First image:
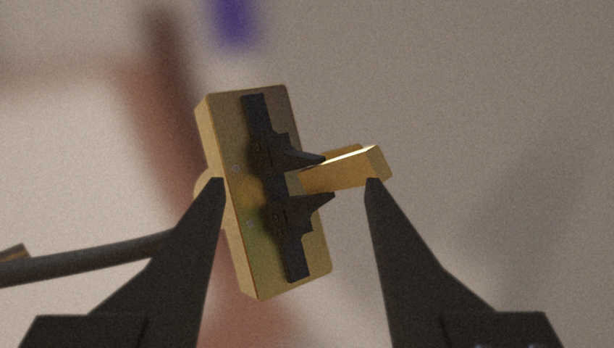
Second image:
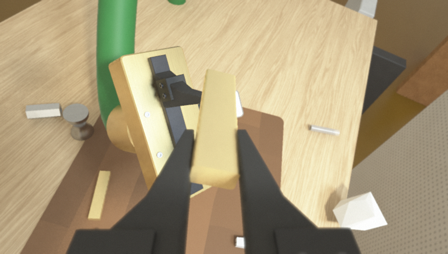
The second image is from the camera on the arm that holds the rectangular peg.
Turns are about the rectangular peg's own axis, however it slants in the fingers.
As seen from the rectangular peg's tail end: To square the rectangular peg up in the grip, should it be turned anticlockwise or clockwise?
anticlockwise
